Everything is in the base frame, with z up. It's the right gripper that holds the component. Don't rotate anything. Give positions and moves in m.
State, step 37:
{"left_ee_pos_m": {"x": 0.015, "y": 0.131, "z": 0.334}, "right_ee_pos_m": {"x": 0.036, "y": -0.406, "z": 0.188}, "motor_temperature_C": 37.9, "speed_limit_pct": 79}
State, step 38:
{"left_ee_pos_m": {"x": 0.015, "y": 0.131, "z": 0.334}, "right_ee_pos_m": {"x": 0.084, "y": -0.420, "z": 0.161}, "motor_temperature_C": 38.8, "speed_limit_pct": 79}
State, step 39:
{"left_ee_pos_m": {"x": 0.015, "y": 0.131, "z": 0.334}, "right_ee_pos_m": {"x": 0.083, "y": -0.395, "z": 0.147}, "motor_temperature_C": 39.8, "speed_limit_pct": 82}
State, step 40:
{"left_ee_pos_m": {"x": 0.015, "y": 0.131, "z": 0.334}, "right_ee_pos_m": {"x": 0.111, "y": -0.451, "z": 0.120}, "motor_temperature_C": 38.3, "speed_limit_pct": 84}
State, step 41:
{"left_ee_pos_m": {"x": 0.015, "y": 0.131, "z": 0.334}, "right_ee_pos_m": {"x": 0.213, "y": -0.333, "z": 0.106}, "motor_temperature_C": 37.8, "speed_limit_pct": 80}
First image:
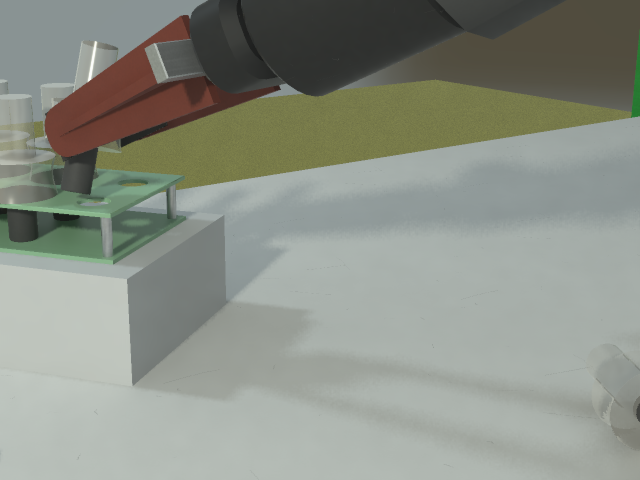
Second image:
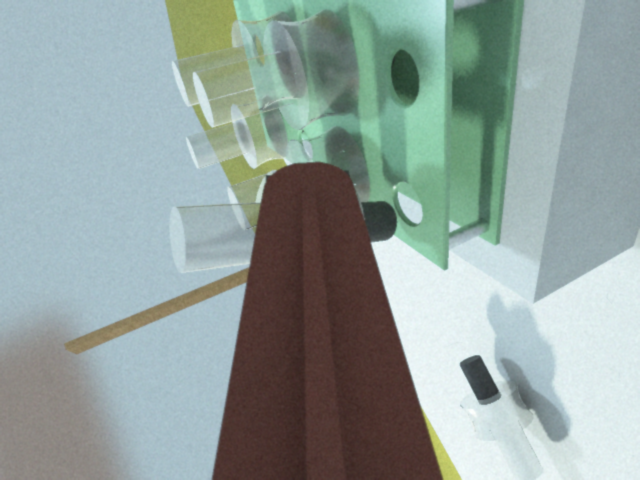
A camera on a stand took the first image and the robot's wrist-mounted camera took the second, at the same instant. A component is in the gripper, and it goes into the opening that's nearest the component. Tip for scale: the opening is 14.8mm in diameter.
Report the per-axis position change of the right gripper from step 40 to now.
{"x": 0.102, "y": 0.118, "z": -0.014}
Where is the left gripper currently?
{"x": 0.015, "y": 0.131, "z": 0.334}
